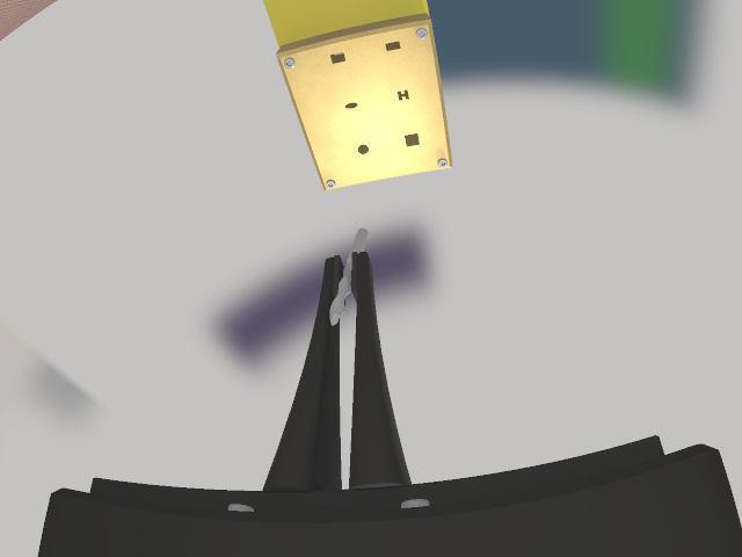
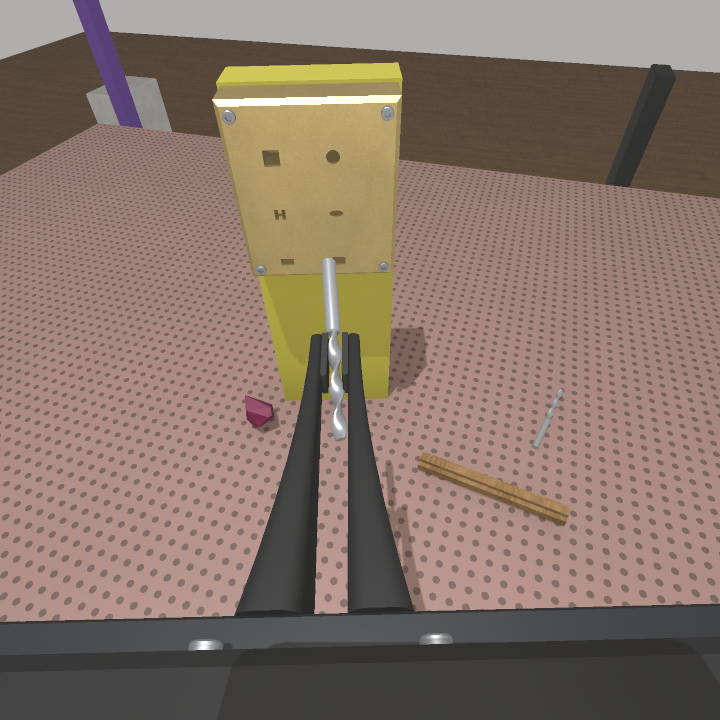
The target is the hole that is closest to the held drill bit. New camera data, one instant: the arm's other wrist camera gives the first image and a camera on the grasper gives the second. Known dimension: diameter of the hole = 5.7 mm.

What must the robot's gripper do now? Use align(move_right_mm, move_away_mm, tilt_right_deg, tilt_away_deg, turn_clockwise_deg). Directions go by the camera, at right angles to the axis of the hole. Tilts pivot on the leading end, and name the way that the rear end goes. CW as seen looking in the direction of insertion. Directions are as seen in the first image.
align(0.5, 2.8, 7, 17, 0)
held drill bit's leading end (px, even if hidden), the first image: (362,232)
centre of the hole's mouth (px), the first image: (363,149)
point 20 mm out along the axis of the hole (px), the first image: (363,169)
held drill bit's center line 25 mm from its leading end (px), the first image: (353,263)
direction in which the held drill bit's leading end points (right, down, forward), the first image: [0.11, -0.49, 0.86]
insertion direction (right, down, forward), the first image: [-0.02, -0.73, 0.68]
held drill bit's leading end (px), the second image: (328,261)
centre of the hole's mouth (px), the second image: (333,157)
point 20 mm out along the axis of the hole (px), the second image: (331,179)
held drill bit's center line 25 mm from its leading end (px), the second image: (333,331)
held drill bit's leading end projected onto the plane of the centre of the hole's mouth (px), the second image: (333,163)
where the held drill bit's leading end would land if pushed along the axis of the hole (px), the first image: (362,144)

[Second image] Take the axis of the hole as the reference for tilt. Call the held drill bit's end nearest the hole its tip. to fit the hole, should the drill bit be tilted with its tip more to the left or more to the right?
right

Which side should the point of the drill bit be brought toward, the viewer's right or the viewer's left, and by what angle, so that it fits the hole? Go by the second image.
The viewer's right, 5°
